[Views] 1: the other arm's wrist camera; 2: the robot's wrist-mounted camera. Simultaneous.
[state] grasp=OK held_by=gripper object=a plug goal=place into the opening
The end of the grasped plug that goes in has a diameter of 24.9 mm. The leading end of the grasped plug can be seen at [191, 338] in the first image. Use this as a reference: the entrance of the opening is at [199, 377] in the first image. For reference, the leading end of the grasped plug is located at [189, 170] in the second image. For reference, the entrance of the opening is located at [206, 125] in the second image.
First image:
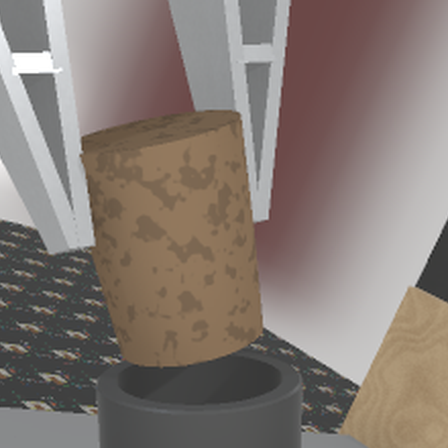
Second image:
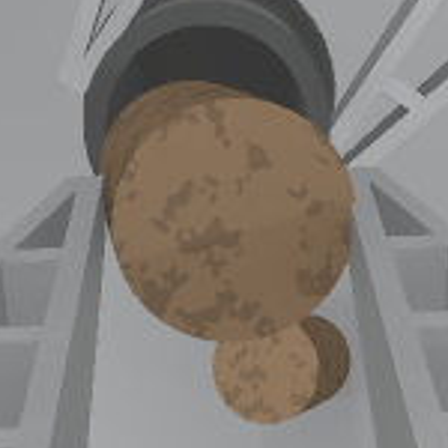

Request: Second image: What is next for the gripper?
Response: Tilt the plug's tail end 10° left, pivoting on its leading end. Shift the plug 2.1 mm right and 5.2 mm up in the image. Then slide it straight in.
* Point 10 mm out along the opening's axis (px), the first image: [198, 314]
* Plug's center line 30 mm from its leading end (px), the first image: [154, 147]
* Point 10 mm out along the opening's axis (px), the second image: [206, 134]
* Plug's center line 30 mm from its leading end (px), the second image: [231, 217]
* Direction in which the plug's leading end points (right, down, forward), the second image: [-0.18, -0.16, 0.97]
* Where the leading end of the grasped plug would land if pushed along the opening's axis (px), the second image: [190, 165]
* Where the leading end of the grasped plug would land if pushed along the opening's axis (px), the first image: [192, 366]
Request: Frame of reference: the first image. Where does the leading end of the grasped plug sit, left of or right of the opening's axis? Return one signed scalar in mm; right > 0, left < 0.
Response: -1.0
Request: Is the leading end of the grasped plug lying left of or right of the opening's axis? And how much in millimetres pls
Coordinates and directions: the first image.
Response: Left, 1.0 mm
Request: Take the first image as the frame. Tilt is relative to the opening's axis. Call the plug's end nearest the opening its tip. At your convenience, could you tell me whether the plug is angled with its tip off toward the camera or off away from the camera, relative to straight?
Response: Away
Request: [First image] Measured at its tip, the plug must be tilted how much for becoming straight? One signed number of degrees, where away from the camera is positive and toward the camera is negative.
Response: -4°
